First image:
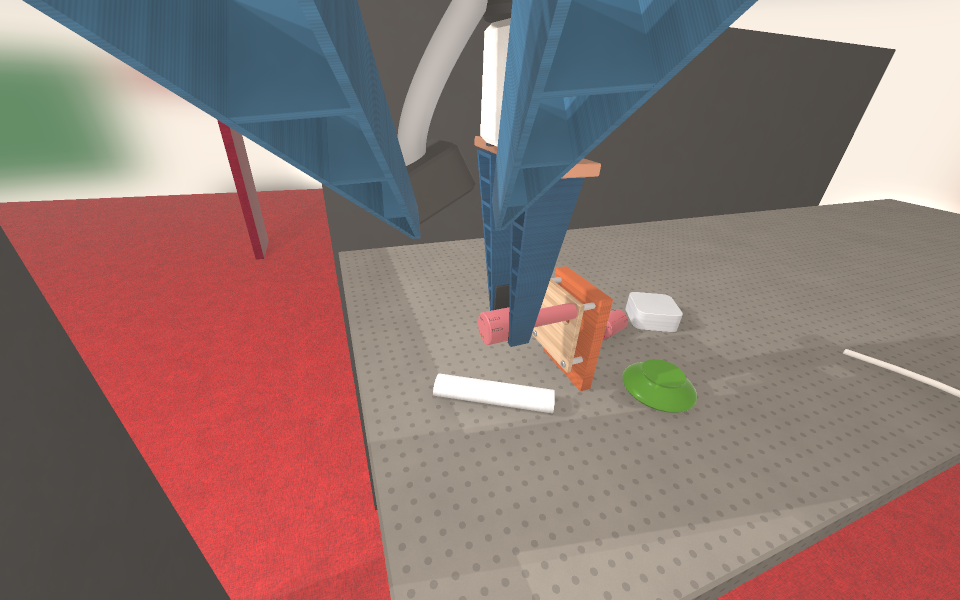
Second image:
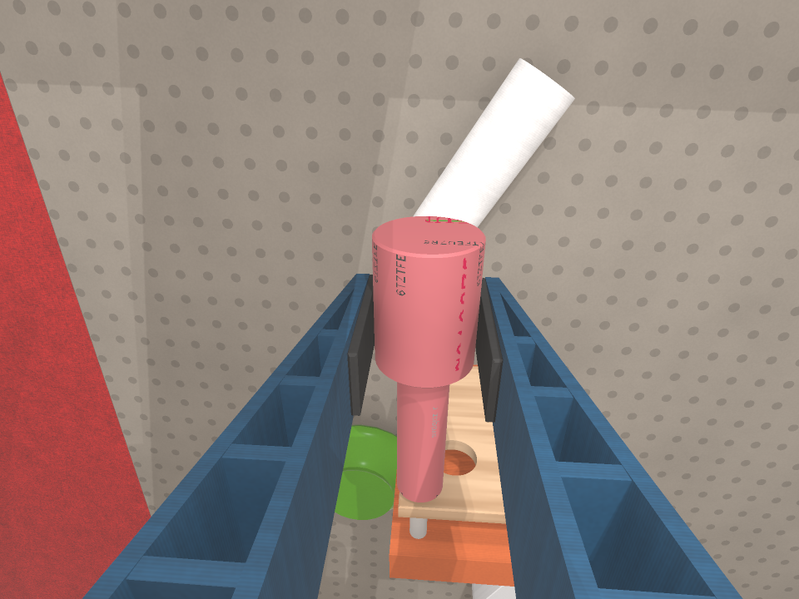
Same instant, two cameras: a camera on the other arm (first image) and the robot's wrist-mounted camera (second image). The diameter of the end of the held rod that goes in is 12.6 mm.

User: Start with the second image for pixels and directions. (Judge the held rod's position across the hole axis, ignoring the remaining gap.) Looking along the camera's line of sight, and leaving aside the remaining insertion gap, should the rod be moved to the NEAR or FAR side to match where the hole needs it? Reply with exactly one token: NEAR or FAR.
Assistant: FAR
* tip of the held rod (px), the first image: x=572, y=310
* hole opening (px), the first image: x=564, y=316
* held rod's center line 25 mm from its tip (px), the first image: x=543, y=316
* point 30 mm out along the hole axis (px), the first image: x=531, y=323
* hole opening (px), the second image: x=454, y=457
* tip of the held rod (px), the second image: x=419, y=482
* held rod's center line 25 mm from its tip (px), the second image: x=422, y=413
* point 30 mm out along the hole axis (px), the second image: x=460, y=376
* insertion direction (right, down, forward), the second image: [0.00, 0.88, 0.47]
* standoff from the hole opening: 2.1 mm
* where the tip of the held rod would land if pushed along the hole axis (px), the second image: x=419, y=488
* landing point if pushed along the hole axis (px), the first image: x=574, y=310
